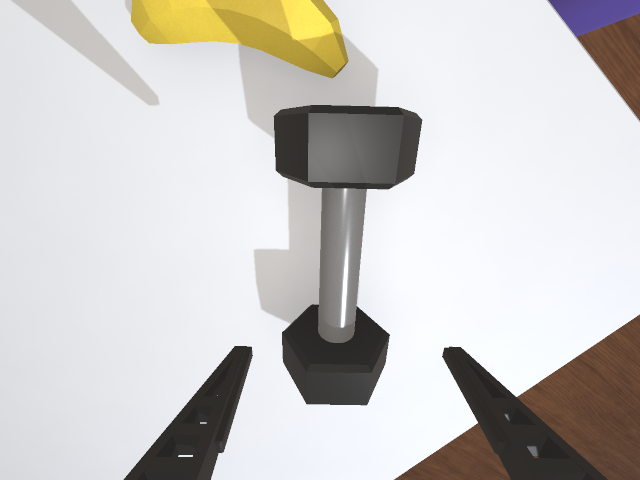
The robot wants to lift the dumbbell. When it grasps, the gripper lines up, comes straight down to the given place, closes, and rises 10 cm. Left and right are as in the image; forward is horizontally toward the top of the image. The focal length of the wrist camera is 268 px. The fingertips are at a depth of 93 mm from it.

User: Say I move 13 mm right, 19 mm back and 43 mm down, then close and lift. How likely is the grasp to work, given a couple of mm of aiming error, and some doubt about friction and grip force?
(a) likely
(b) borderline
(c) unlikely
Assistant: c

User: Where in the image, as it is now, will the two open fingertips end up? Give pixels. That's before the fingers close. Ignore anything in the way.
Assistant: (300, 316) and (427, 316)

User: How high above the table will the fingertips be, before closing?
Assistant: 60 mm

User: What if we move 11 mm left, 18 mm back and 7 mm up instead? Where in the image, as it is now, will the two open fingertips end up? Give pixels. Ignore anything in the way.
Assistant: (221, 404) and (411, 405)

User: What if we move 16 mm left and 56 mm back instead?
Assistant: (226, 452) and (382, 452)

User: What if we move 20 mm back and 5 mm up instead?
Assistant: (254, 404) and (438, 405)
